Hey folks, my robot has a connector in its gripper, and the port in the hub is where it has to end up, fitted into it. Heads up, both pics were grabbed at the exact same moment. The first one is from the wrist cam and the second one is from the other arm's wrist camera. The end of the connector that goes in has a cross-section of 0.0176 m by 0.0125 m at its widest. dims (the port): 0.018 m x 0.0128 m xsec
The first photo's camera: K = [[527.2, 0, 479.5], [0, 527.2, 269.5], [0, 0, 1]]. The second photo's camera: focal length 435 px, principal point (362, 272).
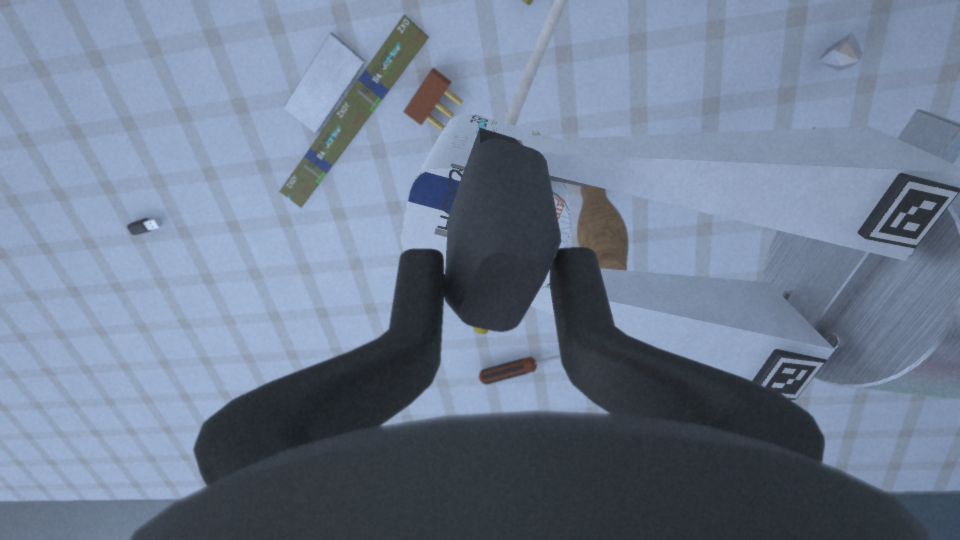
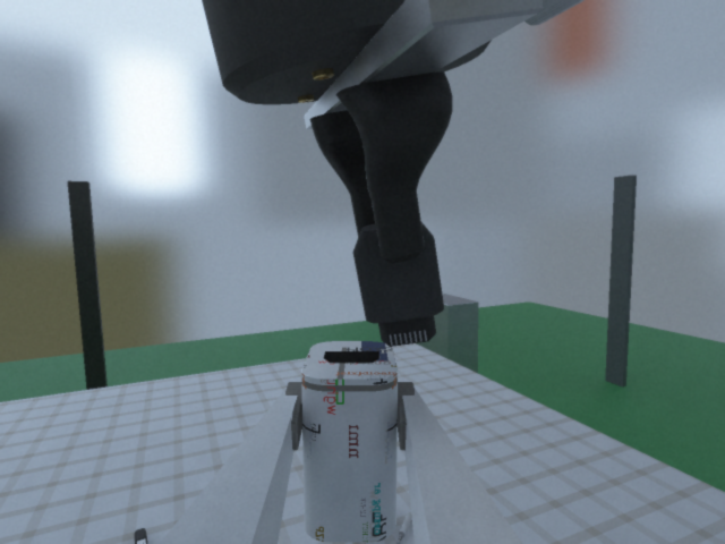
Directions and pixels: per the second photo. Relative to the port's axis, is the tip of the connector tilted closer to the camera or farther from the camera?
farther
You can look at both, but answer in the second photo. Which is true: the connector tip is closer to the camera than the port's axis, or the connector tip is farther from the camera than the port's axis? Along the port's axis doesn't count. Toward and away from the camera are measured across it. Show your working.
The second photo: tip at (408, 336), port at (351, 357)
The first photo: tip at (494, 171), port at (482, 233)
Let g be the gap along the axis, d the offset away from the second photo's camera, and s the offset to the right in the second photo
s ≈ 18.1 mm
In the second photo it looks 6.4 mm out along the axis: 0.95 g + 0.3 d - 0.02 s = 6.4
In the first photo it looks -0.3 mm across the axis (right is positive): -0.99 d + 0.11 s = -0.3
Solving: g = 6.4 mm, d = 2.3 mm
=> farther
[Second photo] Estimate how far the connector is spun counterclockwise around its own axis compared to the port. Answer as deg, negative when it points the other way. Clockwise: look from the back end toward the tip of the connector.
-5
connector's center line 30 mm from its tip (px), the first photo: (499, 267)
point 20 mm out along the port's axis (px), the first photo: (474, 276)
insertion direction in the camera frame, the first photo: [0.10, -0.51, 0.86]
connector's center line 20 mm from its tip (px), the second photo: (398, 276)
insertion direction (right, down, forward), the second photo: [0.00, 0.99, 0.11]
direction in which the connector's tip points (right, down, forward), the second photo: [0.18, 0.95, 0.26]
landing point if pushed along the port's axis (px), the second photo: (408, 355)
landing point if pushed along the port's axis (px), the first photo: (496, 161)
